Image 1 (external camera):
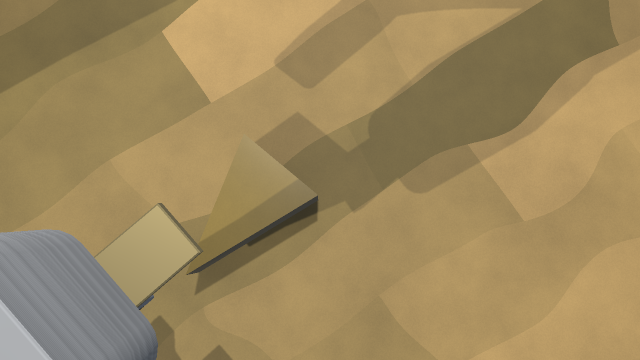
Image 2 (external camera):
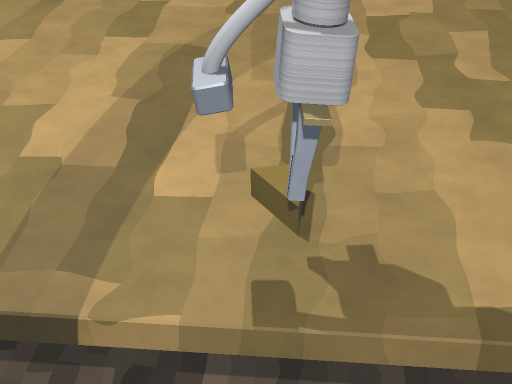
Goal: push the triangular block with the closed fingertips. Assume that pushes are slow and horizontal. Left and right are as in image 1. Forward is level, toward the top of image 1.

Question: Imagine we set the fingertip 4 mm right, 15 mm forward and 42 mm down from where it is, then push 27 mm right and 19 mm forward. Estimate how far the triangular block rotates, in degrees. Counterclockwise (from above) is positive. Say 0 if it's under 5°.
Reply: 22
